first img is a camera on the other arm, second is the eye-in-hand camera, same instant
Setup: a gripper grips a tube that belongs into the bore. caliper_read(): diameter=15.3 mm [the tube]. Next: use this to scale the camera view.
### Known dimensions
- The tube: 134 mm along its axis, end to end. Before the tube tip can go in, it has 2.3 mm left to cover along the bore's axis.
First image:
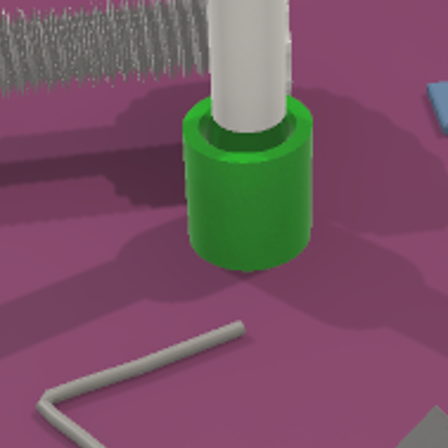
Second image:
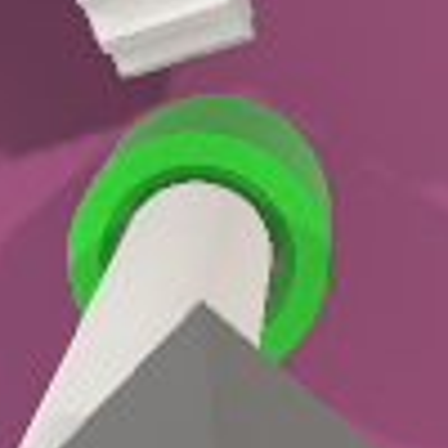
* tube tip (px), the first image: (248, 111)
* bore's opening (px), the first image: (247, 124)
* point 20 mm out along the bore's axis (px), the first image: (245, 35)
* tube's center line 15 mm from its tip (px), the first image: (247, 44)
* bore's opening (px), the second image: (196, 261)
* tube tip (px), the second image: (196, 255)
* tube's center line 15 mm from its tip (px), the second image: (186, 289)
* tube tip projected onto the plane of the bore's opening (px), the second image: (198, 250)
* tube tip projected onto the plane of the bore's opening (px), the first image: (249, 121)
